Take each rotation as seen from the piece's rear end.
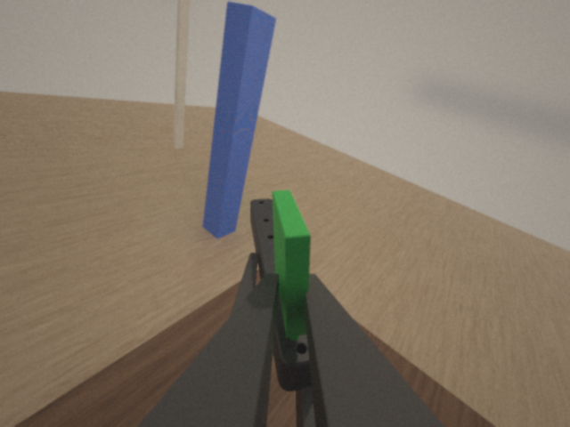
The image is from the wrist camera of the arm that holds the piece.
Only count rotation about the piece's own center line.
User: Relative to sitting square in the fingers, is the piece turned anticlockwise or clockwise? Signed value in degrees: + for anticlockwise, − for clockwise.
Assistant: 9
